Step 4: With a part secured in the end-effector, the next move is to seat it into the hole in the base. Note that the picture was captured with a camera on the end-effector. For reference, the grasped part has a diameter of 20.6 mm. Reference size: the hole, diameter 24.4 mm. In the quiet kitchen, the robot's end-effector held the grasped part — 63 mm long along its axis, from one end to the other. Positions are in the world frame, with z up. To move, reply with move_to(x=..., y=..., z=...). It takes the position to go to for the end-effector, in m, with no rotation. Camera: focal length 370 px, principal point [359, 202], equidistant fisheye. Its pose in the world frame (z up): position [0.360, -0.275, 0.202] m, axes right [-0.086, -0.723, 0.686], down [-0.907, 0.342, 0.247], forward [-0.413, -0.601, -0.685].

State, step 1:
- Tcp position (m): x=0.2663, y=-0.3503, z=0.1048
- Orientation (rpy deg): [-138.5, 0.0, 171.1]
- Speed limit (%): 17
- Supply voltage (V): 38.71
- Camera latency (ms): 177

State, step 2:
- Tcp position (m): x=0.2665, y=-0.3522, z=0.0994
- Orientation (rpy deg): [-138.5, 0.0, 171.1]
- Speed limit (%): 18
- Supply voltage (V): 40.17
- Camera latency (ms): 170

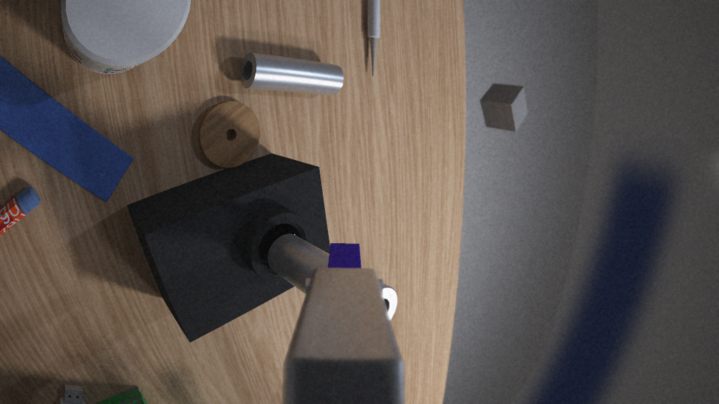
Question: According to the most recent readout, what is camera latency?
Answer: 170 ms
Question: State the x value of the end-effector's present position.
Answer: 0.2665 m
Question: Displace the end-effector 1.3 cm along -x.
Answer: move_to(x=0.2535, y=-0.3522, z=0.0994)
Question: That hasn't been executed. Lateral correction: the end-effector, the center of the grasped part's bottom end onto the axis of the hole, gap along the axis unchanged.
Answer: move_to(x=0.2675, y=-0.3534, z=0.0994)
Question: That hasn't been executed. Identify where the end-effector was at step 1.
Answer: x=0.2663, y=-0.3503, z=0.1048
